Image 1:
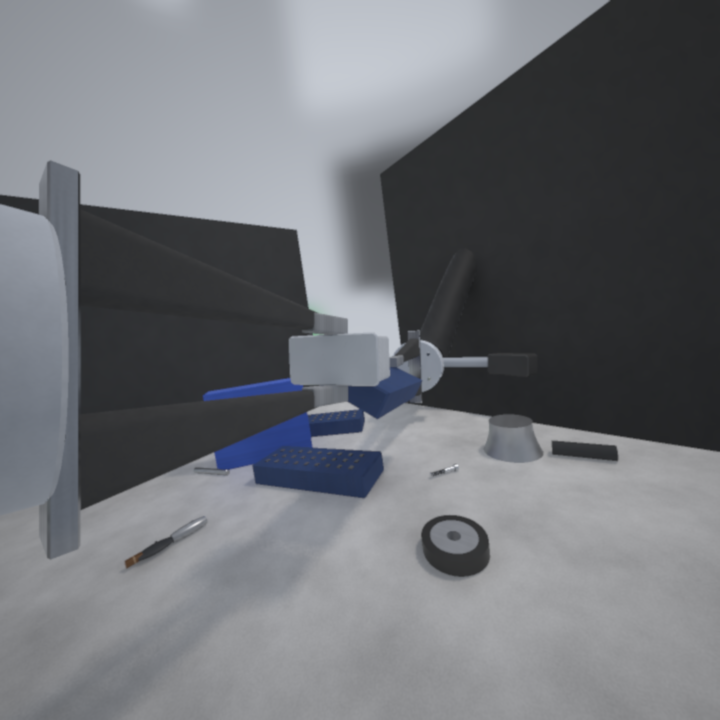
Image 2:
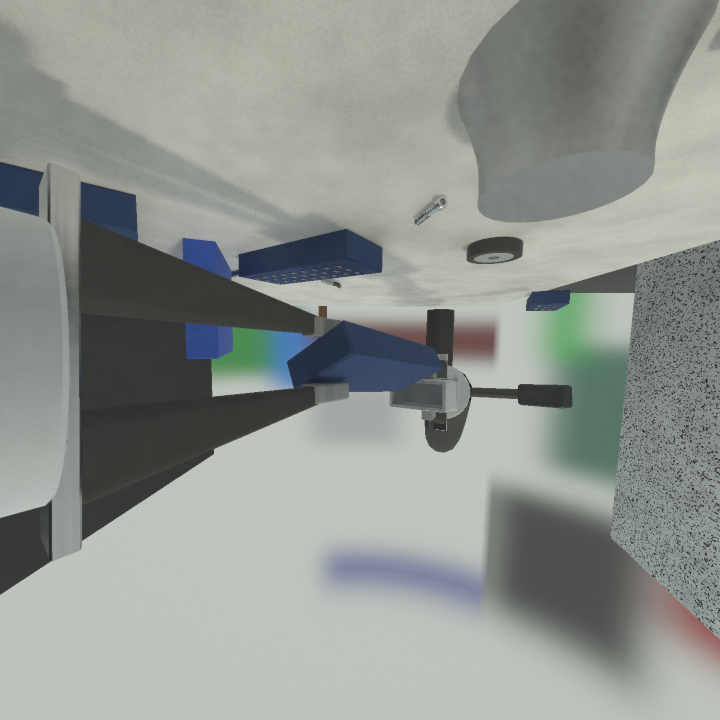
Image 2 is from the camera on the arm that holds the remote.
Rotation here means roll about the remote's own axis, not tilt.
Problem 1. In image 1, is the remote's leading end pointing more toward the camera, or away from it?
Toward

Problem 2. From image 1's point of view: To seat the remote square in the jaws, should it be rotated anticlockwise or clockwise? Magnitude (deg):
Anticlockwise, 27°

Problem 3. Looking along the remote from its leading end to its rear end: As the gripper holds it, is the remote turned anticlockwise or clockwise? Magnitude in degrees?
Clockwise, 27°
